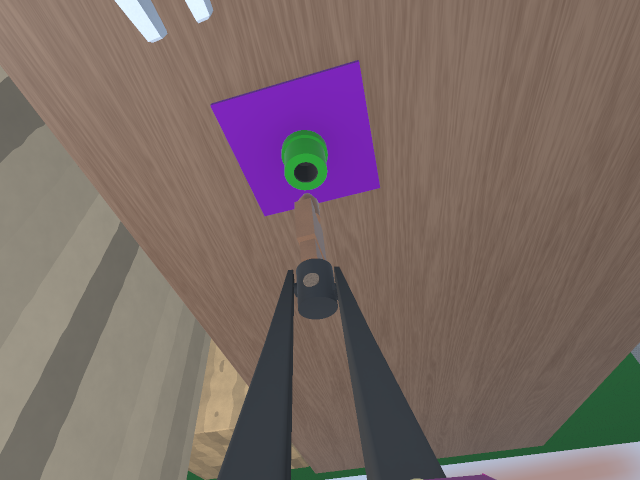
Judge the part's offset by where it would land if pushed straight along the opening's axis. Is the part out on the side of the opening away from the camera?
Yes
